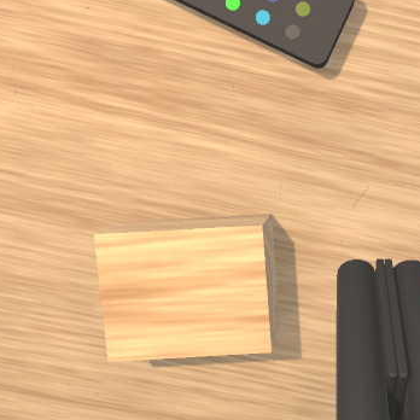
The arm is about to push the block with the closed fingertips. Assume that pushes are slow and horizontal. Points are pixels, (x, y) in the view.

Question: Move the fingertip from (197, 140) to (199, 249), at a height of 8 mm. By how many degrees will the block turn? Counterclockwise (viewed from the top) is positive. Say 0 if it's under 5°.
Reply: 0
